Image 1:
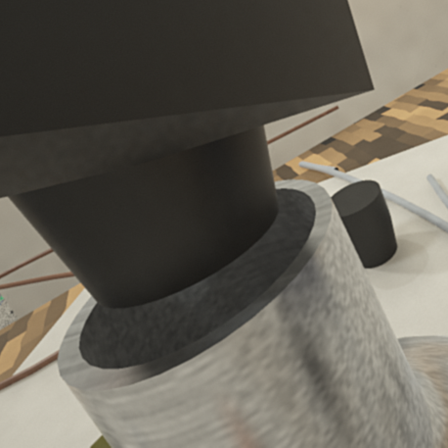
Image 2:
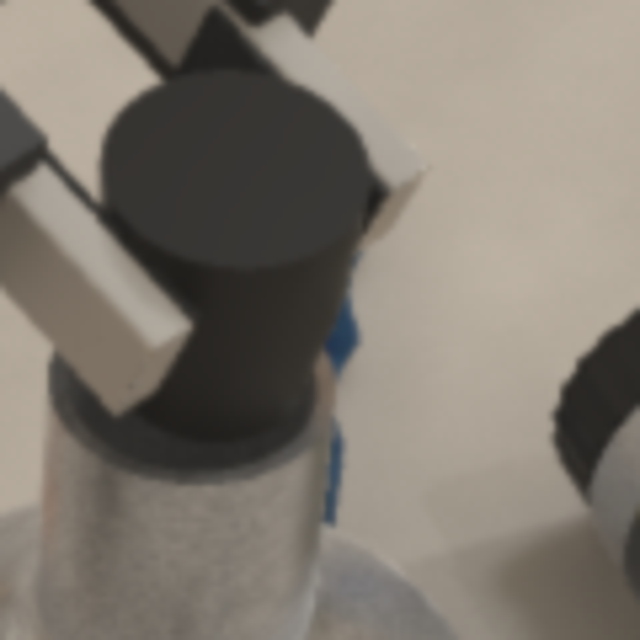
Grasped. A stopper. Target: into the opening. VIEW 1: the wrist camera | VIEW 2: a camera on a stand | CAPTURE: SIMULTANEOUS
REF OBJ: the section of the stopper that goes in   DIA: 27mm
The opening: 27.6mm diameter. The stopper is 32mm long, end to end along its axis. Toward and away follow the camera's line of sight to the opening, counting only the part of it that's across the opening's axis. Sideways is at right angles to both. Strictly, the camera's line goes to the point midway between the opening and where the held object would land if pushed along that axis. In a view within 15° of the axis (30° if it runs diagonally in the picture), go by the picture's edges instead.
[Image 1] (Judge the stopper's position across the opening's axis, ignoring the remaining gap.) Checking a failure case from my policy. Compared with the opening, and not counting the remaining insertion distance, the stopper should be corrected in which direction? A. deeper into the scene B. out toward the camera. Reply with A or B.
B
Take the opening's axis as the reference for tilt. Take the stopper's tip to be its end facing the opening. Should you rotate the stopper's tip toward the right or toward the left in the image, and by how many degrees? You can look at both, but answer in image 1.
Toward the right, 5°
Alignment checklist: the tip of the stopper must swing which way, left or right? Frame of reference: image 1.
right
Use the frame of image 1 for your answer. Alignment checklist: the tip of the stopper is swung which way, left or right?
left
